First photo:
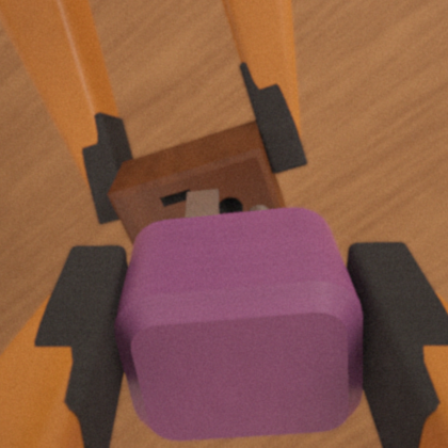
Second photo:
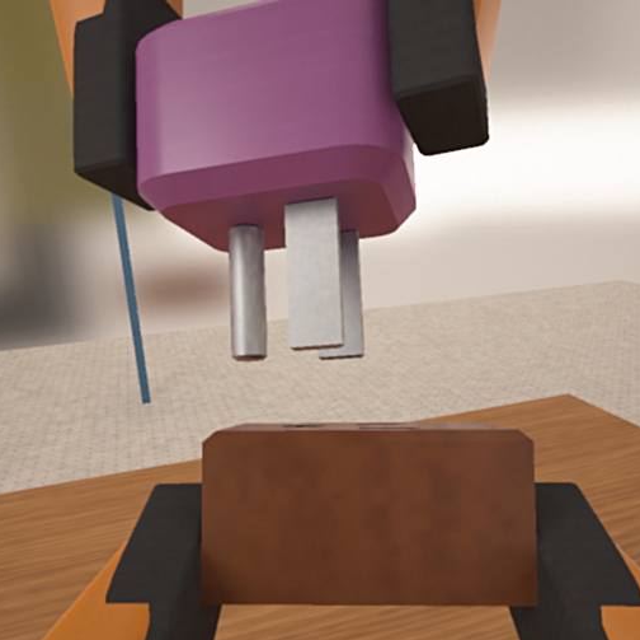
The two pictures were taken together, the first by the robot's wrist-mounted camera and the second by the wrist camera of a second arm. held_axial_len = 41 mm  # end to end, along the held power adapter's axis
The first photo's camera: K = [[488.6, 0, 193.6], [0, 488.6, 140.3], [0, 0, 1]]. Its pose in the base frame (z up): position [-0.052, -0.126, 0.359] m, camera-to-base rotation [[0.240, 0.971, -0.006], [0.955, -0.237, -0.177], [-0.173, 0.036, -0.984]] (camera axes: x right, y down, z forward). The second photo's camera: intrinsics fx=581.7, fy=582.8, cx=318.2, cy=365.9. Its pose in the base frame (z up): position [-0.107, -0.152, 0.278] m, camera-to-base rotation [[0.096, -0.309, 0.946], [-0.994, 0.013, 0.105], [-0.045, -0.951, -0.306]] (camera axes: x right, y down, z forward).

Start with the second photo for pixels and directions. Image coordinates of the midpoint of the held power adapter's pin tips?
(292, 357)
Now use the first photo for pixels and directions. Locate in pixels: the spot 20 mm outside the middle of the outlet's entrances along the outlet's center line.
(201, 268)
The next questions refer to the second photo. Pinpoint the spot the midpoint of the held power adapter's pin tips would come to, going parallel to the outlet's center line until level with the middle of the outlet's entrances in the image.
(292, 427)
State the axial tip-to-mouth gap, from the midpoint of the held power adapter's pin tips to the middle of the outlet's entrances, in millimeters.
9.1 mm
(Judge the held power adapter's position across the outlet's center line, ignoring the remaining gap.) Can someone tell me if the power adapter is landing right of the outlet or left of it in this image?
It's landing left of it.
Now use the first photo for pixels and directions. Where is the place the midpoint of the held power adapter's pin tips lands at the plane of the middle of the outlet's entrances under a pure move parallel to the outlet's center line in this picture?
(231, 195)
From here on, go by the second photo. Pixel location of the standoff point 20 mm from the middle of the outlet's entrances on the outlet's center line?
(345, 277)
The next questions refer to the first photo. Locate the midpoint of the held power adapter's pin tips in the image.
(230, 216)
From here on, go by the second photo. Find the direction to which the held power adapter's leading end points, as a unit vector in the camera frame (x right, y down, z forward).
[0.04, 1.00, -0.09]
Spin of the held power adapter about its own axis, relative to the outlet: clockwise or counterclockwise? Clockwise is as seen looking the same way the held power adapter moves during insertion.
clockwise
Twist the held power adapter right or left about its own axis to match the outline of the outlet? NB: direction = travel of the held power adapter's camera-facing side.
right
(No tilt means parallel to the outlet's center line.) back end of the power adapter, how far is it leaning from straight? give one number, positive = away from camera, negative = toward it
+2°
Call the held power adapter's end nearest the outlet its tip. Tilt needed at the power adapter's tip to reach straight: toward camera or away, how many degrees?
Away, 2°
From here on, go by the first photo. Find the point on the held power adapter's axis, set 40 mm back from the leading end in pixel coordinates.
(242, 375)
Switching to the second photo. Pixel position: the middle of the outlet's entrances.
(346, 425)
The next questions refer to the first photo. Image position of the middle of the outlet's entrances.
(206, 214)
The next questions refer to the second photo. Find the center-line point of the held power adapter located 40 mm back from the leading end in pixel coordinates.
(281, 64)
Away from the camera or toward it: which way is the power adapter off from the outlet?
toward
